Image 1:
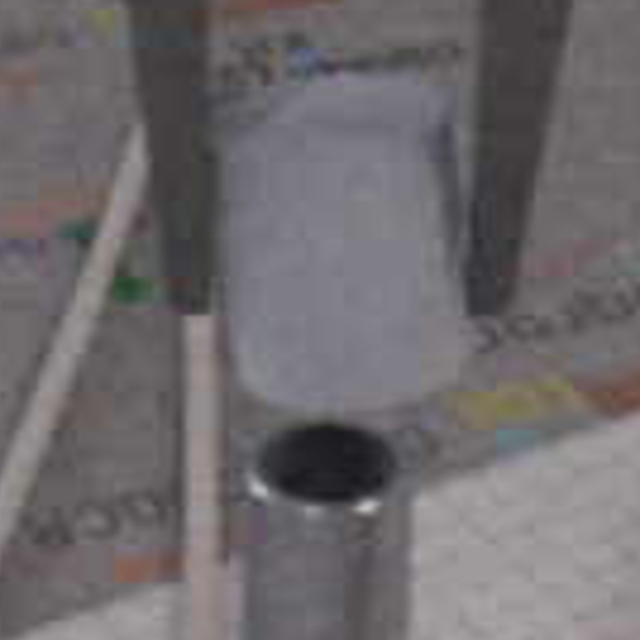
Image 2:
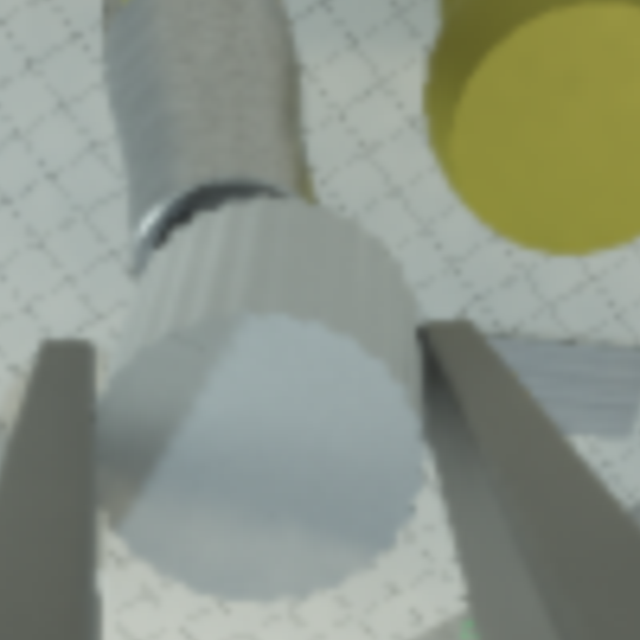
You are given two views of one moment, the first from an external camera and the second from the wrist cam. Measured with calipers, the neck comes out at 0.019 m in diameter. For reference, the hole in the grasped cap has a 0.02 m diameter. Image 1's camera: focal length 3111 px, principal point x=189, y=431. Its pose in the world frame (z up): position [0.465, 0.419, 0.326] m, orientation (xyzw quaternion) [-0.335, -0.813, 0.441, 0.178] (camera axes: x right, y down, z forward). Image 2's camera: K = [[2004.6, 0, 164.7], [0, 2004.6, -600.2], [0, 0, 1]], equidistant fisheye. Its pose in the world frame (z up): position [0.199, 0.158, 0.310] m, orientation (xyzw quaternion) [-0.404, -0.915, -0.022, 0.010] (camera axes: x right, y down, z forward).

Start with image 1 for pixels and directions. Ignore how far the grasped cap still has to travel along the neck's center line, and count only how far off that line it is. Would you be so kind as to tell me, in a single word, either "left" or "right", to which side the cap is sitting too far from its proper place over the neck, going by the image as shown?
right
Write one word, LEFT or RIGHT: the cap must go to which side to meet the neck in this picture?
LEFT
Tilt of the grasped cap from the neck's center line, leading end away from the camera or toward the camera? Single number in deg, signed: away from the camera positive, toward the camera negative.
-6.2
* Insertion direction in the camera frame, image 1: [0.01, 0.84, 0.55]
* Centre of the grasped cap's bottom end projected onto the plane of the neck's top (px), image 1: x=354, y=461
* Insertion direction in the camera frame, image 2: [-0.04, -0.03, 1.00]
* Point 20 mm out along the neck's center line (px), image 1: x=332, y=305
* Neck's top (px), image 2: x=232, y=266
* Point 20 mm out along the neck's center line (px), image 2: x=247, y=367
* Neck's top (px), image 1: x=328, y=461
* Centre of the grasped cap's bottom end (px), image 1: x=357, y=357
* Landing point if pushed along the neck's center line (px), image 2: x=261, y=263
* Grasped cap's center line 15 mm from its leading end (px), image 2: x=264, y=396
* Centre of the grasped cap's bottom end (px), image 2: x=274, y=329
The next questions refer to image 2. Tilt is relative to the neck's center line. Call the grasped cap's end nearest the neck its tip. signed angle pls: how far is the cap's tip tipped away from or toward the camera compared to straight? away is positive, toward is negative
+7.4°
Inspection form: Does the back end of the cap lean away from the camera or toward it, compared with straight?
The back end leans 7.4° toward the camera.
